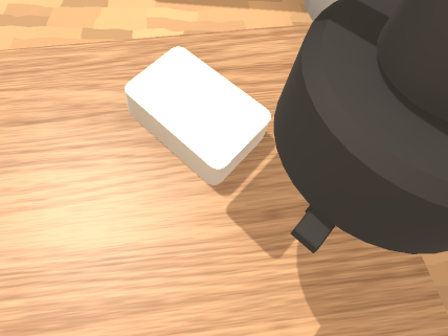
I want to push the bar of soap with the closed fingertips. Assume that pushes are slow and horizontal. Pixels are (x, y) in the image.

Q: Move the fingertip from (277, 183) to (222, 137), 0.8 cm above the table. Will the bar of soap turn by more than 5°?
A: No.
